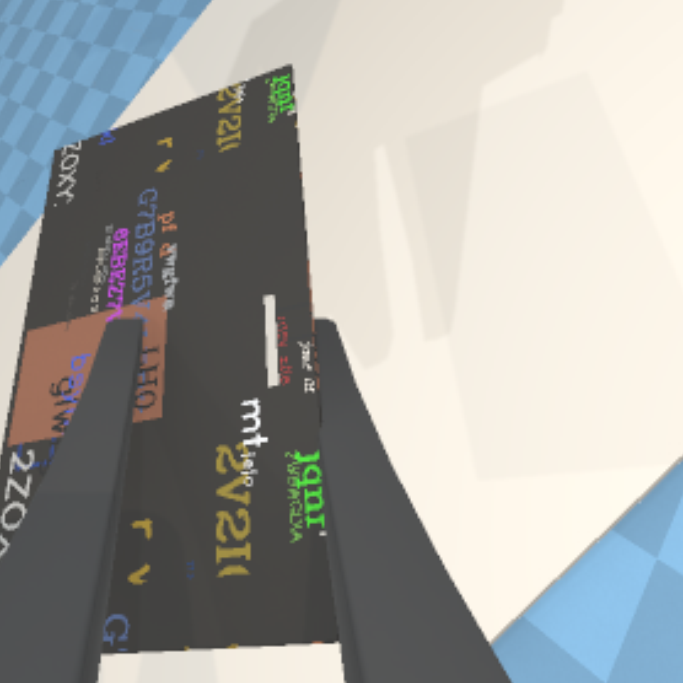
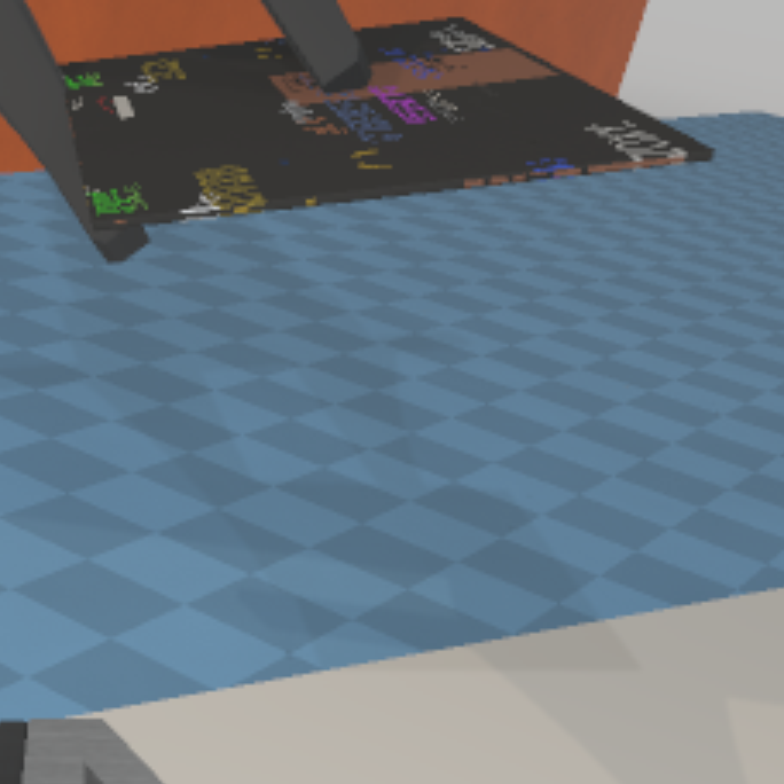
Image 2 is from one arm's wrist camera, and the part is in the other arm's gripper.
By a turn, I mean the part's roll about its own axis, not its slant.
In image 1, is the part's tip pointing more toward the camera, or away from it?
away

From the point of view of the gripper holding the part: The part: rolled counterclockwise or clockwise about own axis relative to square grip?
counterclockwise

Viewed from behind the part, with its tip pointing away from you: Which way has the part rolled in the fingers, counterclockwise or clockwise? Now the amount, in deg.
counterclockwise, 29°

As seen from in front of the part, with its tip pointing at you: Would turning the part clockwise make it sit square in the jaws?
no

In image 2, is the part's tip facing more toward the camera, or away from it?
toward
